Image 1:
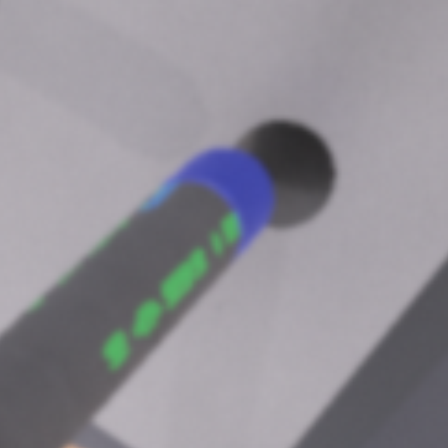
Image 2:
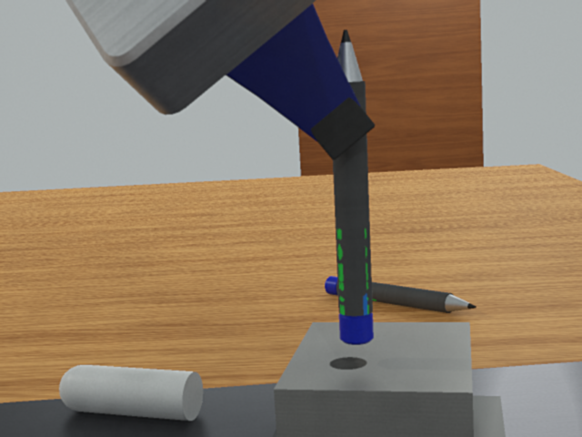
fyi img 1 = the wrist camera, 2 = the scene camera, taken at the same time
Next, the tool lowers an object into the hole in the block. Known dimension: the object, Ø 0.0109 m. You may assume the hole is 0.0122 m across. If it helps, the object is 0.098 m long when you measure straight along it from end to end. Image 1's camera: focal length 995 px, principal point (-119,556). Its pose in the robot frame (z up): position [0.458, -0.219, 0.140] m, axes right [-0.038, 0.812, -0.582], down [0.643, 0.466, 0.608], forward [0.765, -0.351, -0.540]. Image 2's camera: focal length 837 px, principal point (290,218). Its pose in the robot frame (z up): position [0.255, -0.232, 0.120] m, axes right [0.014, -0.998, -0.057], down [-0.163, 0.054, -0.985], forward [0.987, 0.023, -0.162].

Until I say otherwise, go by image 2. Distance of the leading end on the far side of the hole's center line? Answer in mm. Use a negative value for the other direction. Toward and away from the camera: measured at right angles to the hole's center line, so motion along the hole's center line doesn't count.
0

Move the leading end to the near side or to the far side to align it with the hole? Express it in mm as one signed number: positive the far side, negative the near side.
0

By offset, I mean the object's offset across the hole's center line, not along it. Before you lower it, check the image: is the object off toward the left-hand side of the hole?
No

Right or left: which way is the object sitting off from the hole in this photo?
right

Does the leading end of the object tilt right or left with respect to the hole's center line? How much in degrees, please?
Left, 1 deg

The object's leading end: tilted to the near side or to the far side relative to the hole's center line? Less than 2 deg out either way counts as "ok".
ok
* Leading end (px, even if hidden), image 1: (226,195)
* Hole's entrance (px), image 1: (278,176)
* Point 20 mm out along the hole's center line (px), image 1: (205,257)
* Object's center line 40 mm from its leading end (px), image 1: (39,383)
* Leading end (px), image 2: (356,340)
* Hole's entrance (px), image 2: (348,363)
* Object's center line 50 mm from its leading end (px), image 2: (351,186)
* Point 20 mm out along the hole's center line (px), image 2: (345,303)
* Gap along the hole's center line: 7 mm
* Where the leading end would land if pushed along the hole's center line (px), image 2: (357,362)
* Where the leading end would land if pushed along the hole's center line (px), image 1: (252,167)

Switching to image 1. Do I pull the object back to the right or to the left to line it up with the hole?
right

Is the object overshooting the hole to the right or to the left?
left
